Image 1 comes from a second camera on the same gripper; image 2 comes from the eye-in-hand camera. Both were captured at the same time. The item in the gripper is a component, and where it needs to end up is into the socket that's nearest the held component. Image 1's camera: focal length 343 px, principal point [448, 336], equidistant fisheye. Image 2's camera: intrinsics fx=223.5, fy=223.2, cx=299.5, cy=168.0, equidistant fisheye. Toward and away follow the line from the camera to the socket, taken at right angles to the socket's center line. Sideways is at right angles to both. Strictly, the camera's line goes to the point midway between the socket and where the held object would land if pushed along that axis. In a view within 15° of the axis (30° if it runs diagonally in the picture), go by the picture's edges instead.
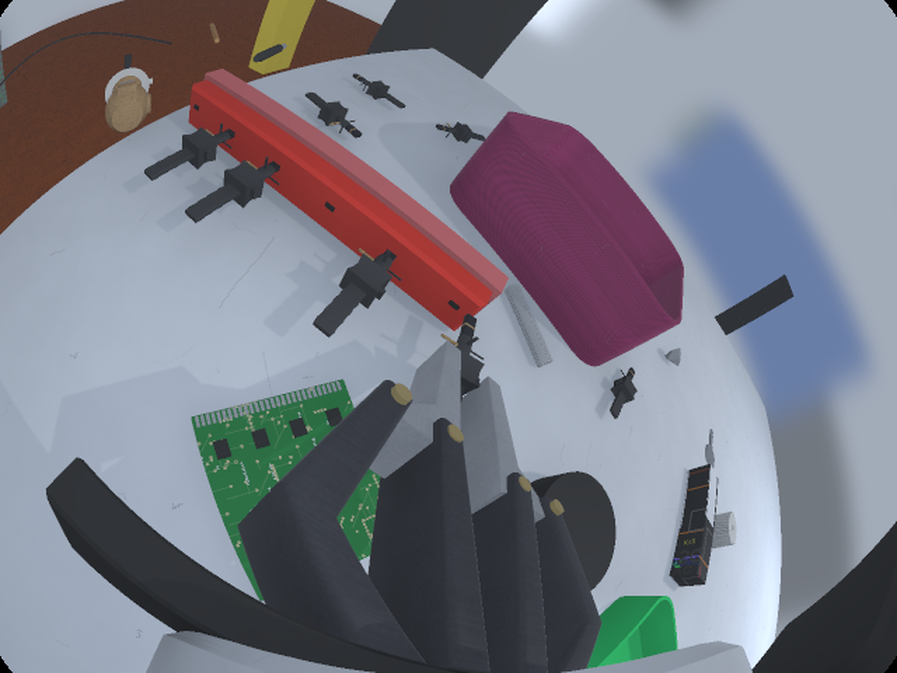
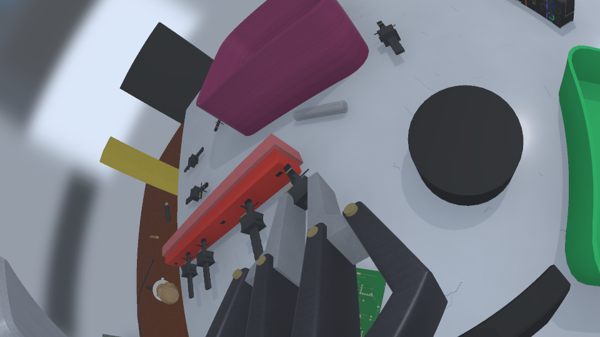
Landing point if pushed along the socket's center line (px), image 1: [471, 315]

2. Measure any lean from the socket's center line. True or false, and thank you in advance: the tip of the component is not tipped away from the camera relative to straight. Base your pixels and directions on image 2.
False

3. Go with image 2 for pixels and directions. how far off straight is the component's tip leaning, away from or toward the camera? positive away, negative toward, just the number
+6°

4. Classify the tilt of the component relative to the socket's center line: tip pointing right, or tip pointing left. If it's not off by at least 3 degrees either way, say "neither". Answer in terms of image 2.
Left

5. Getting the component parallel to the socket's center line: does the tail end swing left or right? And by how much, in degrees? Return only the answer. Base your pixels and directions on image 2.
10 degrees left
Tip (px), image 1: [470, 317]
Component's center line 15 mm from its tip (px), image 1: [464, 344]
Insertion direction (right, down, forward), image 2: [-0.29, -0.70, 0.65]
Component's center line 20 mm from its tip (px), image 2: [299, 184]
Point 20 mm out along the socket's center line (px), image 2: [286, 196]
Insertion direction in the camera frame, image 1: [0.38, -0.67, 0.64]
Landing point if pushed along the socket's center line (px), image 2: [286, 165]
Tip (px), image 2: [286, 166]
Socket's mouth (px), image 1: [453, 305]
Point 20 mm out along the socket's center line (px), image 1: [435, 335]

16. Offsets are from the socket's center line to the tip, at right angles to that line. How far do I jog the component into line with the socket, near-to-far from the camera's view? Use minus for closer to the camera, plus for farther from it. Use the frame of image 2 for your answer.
+6.1 mm

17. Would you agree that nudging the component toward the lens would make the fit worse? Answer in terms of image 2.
Yes
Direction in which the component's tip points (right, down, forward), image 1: [0.21, -0.77, 0.60]

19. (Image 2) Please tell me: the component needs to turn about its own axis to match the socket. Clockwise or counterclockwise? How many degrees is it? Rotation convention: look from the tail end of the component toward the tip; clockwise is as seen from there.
Hard to tell from this view: somewhere between 12 degrees clockwise and 20 degrees counterclockwise. A closer look or another angle would help.

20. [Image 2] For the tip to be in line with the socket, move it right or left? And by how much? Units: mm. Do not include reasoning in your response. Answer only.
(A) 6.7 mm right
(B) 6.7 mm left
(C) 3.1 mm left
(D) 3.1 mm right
B

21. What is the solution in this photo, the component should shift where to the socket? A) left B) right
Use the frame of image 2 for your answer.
A
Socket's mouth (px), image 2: [279, 174]

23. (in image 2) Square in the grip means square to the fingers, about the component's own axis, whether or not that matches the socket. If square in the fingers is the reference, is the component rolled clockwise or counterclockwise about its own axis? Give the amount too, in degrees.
Unclear from this view: somewhere between 9 degrees clockwise and 23 degrees counterclockwise. I'd look again from closer, or from another side.

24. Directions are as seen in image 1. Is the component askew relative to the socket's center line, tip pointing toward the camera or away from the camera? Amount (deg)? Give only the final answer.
3 degrees toward
